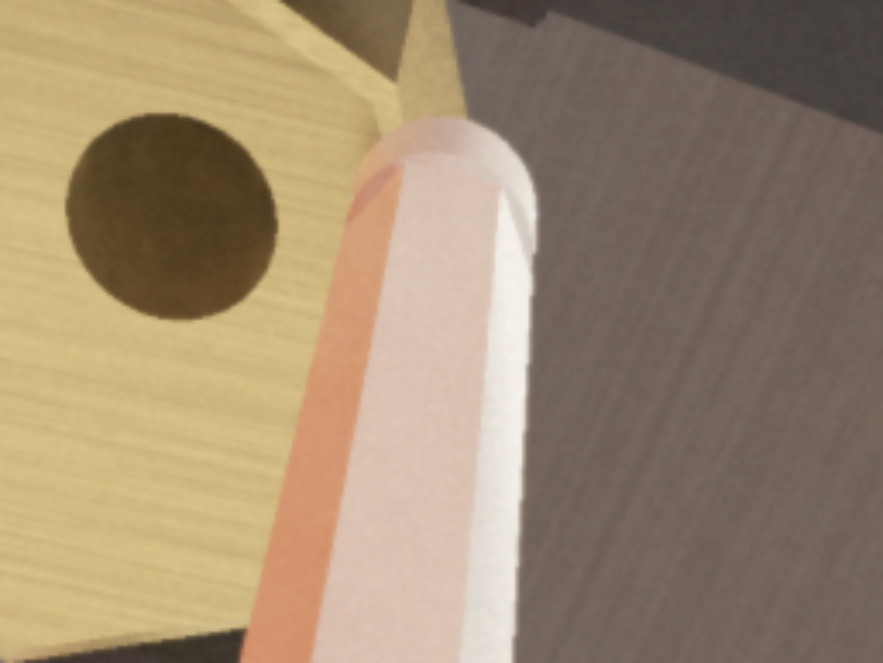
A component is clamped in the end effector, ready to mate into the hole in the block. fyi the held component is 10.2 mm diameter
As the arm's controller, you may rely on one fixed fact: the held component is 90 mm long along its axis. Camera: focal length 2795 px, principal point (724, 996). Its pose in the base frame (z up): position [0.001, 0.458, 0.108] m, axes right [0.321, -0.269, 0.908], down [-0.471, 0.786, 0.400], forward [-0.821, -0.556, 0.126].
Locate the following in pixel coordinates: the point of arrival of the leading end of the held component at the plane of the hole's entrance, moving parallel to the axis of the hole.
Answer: (444, 202)
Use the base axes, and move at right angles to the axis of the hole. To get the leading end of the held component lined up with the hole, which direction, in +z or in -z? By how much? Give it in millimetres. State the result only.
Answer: -z, 13.4 mm
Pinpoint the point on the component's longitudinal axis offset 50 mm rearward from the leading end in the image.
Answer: (392, 567)
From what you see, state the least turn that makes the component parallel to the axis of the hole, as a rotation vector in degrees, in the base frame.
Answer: [0, 0, 0]
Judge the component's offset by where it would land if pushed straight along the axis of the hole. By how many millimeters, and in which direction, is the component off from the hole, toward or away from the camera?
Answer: 5.8 mm toward the camera
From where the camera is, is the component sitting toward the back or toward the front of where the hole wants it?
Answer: front
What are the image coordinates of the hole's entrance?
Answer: (172, 218)
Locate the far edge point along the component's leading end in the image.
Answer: (423, 271)
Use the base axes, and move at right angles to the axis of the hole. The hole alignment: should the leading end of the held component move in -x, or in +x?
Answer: -x
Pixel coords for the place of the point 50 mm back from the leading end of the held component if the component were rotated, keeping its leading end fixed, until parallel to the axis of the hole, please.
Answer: (392, 567)
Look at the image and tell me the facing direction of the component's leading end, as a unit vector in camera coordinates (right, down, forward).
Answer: [-0.04, -0.54, 0.84]
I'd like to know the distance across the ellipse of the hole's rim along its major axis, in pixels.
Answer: 220 px
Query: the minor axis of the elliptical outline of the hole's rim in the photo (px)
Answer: 199 px
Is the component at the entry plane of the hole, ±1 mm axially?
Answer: Yes
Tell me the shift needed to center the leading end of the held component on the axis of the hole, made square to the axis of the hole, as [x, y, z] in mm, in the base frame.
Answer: [-5.2, 4.9, -13.4]
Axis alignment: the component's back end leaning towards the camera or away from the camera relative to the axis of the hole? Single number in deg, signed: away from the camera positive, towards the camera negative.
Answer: 0
